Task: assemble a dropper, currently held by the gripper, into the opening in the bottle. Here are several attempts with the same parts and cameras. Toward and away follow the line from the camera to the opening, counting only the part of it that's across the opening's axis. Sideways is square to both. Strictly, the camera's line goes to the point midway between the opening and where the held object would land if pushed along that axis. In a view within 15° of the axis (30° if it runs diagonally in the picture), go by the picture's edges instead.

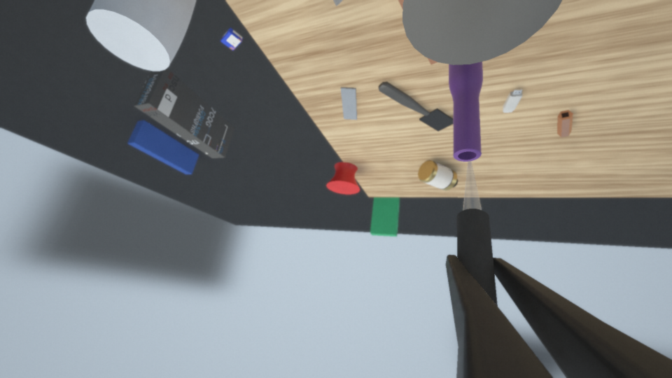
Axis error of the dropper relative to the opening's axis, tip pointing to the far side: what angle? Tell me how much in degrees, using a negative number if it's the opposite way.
17
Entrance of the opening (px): (467, 155)
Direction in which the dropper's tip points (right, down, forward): [0.25, -0.78, 0.58]

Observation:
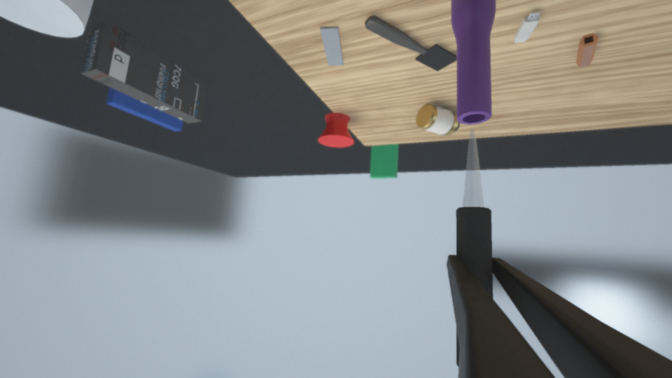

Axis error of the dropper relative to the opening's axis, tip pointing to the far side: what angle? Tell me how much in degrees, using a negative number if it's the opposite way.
0
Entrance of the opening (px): (473, 118)
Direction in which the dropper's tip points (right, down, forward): [0.06, -0.99, 0.15]

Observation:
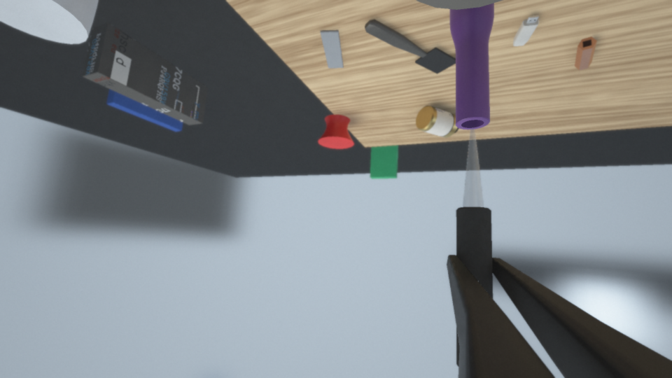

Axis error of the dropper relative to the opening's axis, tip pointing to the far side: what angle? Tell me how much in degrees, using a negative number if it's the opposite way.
0
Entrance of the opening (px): (472, 124)
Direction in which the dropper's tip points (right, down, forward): [0.06, -0.99, 0.15]

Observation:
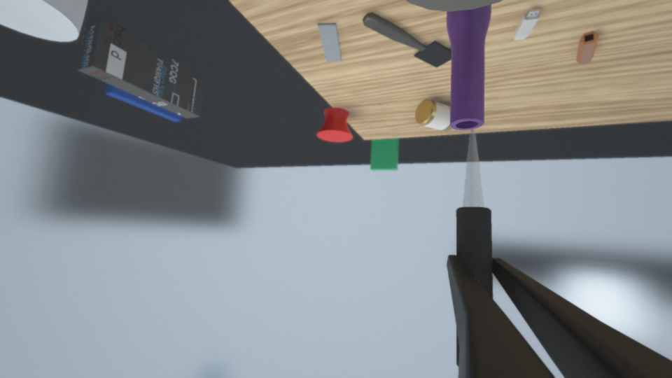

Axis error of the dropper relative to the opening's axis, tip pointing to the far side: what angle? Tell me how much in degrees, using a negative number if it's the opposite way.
2
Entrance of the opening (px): (466, 125)
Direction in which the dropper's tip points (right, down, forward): [0.06, -0.99, 0.15]

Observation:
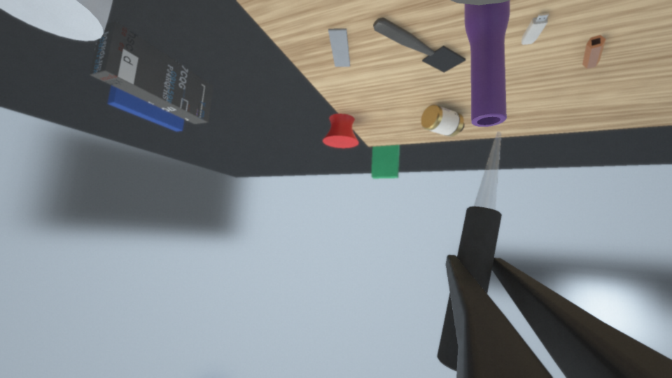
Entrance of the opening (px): (488, 121)
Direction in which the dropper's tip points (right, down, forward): [0.26, -0.96, 0.13]

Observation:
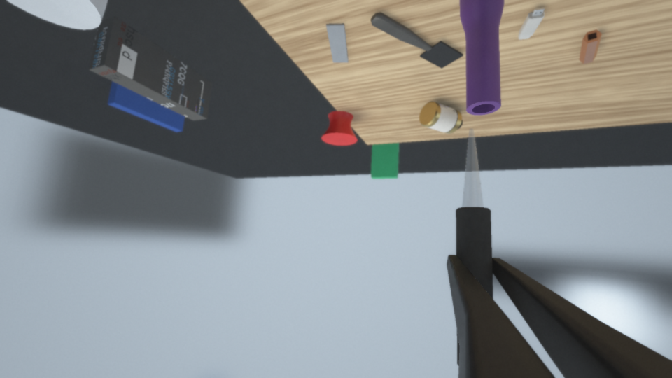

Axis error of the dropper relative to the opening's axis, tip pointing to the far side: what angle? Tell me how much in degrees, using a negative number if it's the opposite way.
-1
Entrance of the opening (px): (483, 108)
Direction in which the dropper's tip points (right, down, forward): [0.05, -0.99, 0.15]
